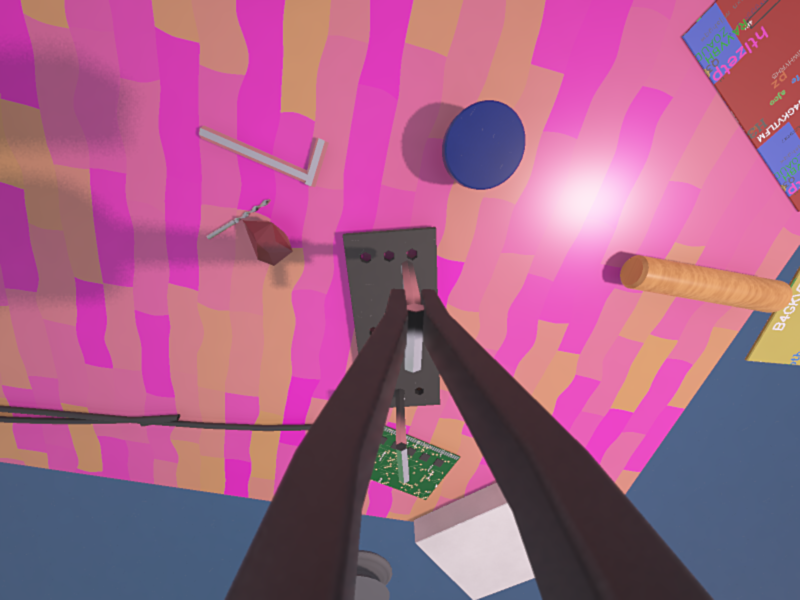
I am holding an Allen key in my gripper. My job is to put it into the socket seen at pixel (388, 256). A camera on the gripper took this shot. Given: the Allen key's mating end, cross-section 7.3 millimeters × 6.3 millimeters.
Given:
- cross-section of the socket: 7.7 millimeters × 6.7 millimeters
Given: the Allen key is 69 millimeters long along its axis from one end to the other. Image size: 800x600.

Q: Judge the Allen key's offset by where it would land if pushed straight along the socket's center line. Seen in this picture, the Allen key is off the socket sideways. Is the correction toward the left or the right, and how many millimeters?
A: Toward the left, 10 mm
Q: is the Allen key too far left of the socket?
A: no
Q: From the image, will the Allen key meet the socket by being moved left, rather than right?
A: Yes
